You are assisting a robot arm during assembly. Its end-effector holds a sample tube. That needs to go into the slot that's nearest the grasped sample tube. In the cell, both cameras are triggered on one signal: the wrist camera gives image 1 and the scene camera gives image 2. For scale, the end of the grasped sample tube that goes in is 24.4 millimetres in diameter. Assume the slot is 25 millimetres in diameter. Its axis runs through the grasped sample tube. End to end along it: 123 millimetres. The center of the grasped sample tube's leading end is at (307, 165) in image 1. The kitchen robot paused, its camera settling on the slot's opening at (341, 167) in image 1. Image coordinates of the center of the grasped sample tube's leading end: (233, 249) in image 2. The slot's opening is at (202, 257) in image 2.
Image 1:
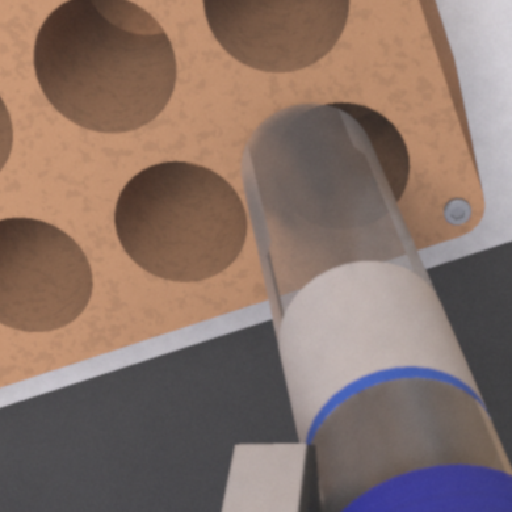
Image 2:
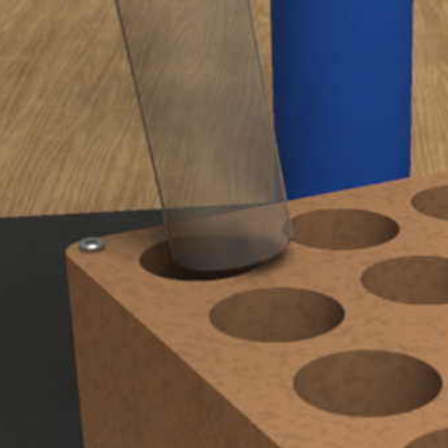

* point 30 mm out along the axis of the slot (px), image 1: (342, 241)
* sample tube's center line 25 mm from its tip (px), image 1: (326, 226)
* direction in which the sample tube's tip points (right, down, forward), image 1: [-0.15, -0.57, 0.81]
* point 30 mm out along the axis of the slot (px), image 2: (194, 112)
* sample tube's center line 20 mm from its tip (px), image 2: (214, 155)
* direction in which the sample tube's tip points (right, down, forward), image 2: [0.14, 0.88, 0.45]
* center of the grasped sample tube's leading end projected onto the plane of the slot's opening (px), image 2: (234, 257)
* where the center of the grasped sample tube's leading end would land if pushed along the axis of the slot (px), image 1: (307, 161)
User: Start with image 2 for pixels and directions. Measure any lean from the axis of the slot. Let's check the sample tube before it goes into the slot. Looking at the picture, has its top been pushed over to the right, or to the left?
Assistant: Left
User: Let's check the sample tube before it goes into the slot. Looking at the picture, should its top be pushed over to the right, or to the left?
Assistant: Right
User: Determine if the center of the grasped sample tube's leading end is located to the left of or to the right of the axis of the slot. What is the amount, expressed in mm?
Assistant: 6.4 mm right
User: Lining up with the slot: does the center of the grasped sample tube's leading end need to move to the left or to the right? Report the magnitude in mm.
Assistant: 6.4 mm left
